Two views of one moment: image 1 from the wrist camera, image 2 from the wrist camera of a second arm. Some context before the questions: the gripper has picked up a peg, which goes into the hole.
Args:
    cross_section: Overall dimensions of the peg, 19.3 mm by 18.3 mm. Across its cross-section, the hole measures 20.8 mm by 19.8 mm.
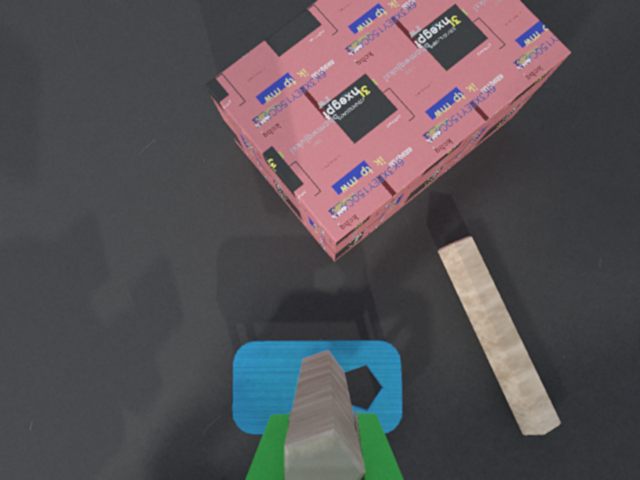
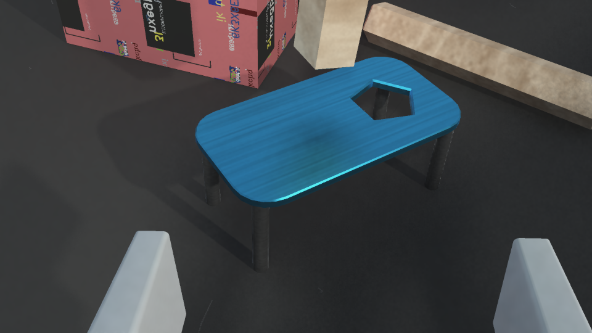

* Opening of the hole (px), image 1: (359, 387)
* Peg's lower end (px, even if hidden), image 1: (321, 371)
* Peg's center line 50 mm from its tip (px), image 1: (321, 404)
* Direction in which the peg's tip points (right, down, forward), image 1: [0.00, 0.06, 1.00]
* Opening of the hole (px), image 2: (384, 99)
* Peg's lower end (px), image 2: (326, 52)
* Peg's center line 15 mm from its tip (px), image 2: (334, 10)
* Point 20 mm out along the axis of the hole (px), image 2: (393, 46)
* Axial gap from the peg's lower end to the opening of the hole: 18 mm
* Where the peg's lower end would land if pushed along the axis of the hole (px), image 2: (322, 100)
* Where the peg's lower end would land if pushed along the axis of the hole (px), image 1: (322, 367)
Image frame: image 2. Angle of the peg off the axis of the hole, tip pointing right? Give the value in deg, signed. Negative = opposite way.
-5
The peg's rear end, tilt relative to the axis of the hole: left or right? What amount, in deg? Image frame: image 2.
Right, 5 degrees
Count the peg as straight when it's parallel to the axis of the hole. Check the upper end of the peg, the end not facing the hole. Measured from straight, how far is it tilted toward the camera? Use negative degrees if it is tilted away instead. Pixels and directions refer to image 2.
4°
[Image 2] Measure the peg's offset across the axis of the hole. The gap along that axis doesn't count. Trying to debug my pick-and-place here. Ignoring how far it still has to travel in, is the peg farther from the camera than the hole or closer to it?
Closer
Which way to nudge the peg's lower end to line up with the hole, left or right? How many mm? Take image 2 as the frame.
Right, 20 mm
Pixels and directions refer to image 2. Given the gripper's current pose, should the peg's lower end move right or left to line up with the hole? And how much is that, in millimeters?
Right, 20 mm
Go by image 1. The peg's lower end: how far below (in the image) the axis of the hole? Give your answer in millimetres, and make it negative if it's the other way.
-9
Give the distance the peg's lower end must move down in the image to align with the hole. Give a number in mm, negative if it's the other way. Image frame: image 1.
9
